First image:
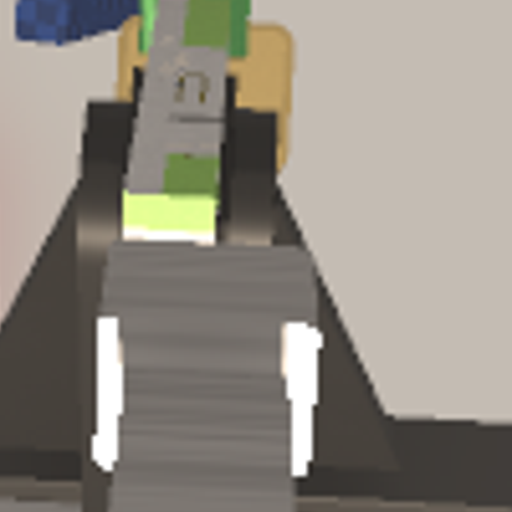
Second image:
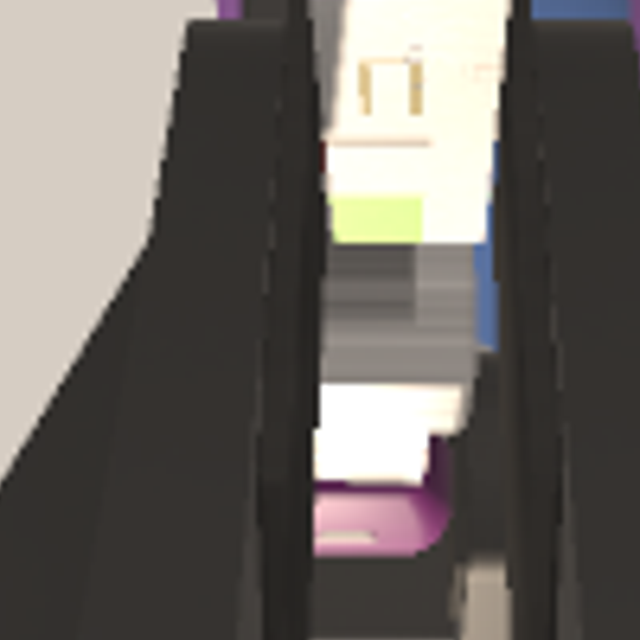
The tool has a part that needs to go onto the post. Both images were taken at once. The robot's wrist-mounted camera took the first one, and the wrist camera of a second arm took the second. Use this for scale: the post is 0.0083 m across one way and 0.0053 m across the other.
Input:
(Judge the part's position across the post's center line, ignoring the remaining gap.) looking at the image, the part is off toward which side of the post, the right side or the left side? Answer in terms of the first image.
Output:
the right side

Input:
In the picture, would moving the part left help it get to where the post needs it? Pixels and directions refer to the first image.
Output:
Yes
